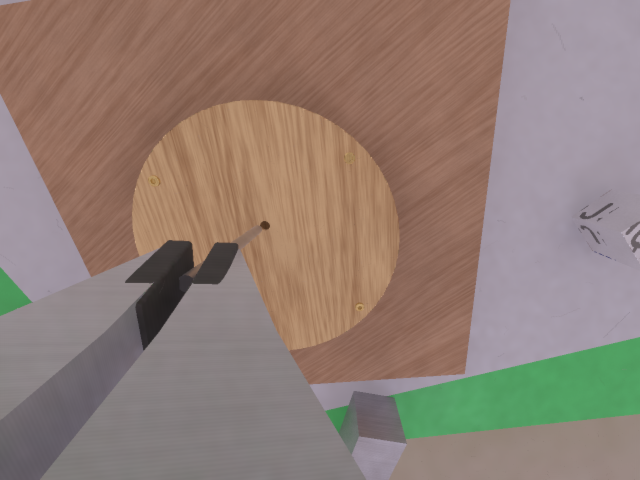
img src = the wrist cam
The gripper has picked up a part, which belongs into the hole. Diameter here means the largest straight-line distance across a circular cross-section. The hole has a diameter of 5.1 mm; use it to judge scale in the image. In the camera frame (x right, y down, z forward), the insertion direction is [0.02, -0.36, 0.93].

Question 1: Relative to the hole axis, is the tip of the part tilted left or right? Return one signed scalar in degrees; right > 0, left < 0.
-1
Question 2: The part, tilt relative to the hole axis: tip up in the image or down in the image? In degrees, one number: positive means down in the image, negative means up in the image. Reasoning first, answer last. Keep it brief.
Tip at [257, 229]
50 mm back along its center line: [217, 259]
If it were straight, that would be at [217, 281]
The difference has a component of 21.4 px up in the image
At about 2.97 px/mm, that's 21.4 / 2.97 = 7.2 mm
Its tail end leans asin(7.2 / 50) = 8° that way, so its tip points down in the image
Final answer: 8
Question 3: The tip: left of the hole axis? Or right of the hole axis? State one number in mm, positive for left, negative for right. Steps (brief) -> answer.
Tip at [257, 229], hole at [265, 225]
Gap along the axis ≈ 6.8 mm
Pushed straight in, it lands at [260, 225]
Its miss has a component of 4.1 px left
Scale that way ≈ 1.93 px/mm
Offset = 4.1 / 1.93 = 2.1 mm
Final answer: 2.1
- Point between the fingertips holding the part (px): [205, 267]
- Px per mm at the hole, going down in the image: 1.9
